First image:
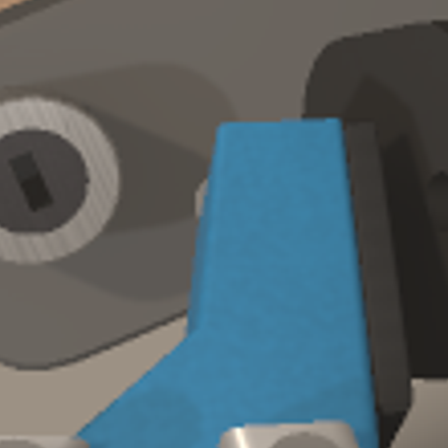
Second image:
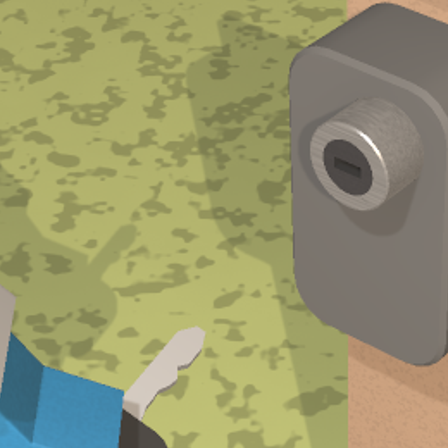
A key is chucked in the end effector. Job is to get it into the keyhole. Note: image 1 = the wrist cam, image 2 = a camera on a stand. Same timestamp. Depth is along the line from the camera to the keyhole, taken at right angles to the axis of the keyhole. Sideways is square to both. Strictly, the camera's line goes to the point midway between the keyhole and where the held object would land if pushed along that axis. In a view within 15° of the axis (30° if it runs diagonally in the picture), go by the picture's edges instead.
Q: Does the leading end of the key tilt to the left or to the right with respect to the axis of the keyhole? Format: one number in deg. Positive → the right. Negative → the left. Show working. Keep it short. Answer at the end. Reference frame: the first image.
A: Leading end at [207, 201]
30 mm back along its center line: [384, 201]
If it were straight, that would be at [283, 273]
The difference has a component of 105.5 px to the right
At about 14.75 px/mm, that's 105.5 / 14.75 = 7.2 mm
Its back end leans asin(7.2 / 30) = 14° that way, so its leading end points to the left
Answer: -14
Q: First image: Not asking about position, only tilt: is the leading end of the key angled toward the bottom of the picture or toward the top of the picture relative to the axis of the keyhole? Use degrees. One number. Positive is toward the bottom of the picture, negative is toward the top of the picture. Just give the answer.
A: +8
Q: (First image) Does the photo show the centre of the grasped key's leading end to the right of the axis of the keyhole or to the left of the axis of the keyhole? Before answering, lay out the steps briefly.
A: Leading end at [207, 201], keyhole at [31, 182]
Gap along the axis ≈ 44.0 mm
Pushed straight in, it lands at [138, 134]
Its miss has a component of 107.5 px to the right
Scale that way ≈ 9.46 px/mm
Offset = 107.5 / 9.46 = 11.4 mm
Answer: Right
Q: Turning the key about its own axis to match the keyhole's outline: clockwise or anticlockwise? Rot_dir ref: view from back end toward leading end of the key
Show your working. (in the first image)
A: Across its leading end, its midline runs from [207, 191] to [208, 212]
Matched to the keyhole, that would run from [203, 192] to [212, 211]
So it's rolled about 24° clockwise
Answer: Anticlockwise
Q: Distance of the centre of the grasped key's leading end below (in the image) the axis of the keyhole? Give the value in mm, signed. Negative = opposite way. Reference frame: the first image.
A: -5.1
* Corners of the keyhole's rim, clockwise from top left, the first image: [7, 160], [30, 151], [54, 203], [32, 212]
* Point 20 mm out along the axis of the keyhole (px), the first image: [46, 214]
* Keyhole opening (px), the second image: [347, 167]
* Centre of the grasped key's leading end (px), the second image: [200, 331]
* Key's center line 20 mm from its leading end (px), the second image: [133, 412]
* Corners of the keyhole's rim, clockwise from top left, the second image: [334, 156], [361, 167], [361, 179], [334, 167]
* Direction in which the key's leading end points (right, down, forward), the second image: [0.52, -0.72, 0.47]
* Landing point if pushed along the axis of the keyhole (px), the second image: [348, 220]
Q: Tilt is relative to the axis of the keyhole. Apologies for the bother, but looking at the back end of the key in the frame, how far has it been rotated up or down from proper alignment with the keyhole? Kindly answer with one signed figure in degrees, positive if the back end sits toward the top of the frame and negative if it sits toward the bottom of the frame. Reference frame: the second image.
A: -12°
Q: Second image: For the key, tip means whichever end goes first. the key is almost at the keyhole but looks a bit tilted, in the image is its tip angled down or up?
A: its tip is angled up.
